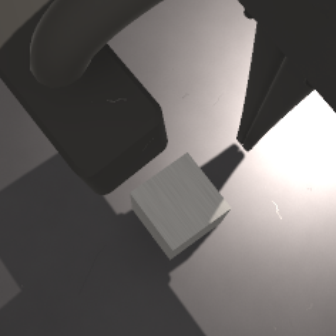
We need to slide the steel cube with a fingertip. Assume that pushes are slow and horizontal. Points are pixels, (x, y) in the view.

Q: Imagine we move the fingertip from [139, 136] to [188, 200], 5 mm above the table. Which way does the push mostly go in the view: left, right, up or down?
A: down

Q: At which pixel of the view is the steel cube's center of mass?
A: [178, 208]

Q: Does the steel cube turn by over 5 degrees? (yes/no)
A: yes
